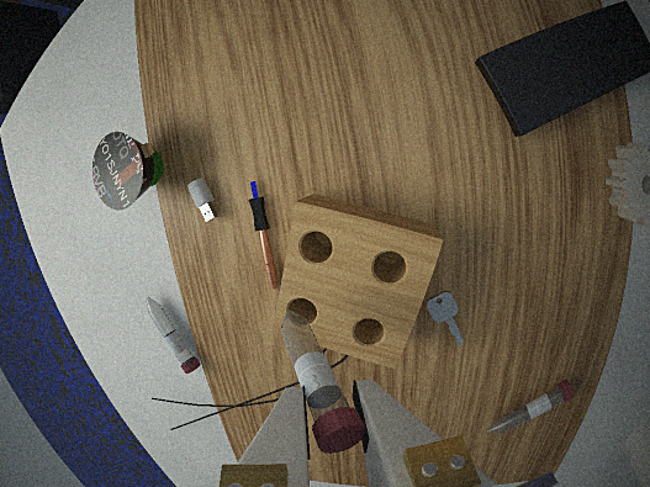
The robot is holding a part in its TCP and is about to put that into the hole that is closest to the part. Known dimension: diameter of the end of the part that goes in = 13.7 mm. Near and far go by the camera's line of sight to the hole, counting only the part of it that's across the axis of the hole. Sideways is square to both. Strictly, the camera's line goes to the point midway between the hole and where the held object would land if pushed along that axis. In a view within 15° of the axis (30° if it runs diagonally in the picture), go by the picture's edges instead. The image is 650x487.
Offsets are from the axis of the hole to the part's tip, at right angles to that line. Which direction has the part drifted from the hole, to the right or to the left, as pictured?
It has drifted to the left.
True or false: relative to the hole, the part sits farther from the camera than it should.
False
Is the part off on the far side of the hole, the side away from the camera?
No
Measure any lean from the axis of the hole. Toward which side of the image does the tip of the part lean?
Left
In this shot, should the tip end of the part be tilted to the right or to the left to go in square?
It should be tilted to the right.
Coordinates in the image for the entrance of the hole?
(302, 312)
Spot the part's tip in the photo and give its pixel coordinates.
(288, 312)
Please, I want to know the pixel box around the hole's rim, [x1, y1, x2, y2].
[288, 299, 316, 325]
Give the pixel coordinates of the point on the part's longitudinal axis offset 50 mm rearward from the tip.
(318, 383)
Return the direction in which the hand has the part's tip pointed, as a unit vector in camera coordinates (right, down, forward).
[-0.21, -0.43, 0.88]
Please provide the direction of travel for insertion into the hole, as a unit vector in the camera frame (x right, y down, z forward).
[0.34, -0.30, 0.89]
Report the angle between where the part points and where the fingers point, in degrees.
12°
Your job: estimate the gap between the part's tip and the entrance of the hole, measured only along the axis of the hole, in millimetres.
21.6 mm
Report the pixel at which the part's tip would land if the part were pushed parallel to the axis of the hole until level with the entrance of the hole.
(300, 296)
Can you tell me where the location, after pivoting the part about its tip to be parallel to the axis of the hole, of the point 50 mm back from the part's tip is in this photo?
(247, 369)
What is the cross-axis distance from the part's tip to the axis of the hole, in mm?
10.5 mm
